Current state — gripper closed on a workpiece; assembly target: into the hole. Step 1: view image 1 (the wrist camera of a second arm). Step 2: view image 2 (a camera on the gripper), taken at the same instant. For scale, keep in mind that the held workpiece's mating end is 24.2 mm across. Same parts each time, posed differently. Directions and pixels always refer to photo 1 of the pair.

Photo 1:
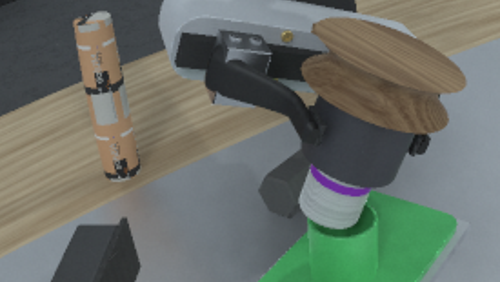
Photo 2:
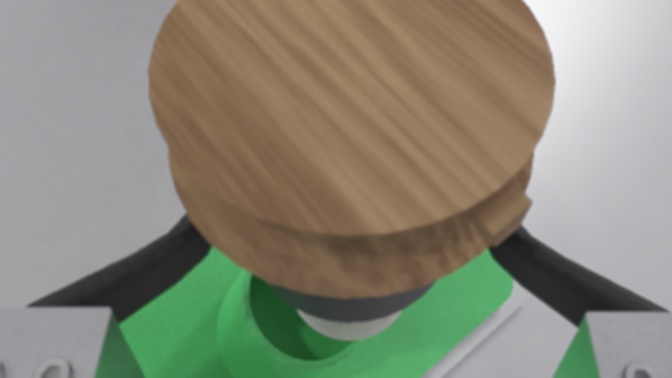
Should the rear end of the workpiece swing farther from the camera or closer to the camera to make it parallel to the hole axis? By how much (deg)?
0 deg

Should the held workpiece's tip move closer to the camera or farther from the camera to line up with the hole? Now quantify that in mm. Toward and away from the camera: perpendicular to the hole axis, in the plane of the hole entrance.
3.5 mm farther

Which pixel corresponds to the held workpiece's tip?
(328, 209)

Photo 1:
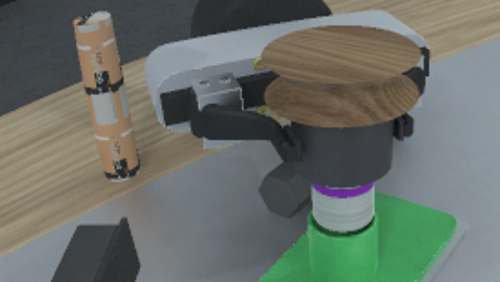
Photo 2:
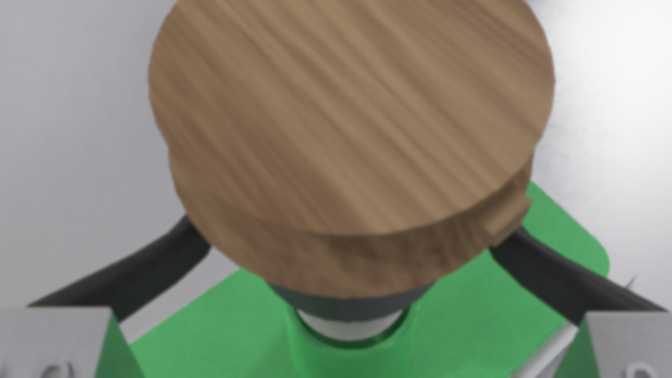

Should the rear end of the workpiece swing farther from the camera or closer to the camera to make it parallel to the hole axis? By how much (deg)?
0 deg

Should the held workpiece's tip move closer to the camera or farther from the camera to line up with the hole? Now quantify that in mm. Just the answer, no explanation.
0.0 mm

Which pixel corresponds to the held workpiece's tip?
(343, 214)
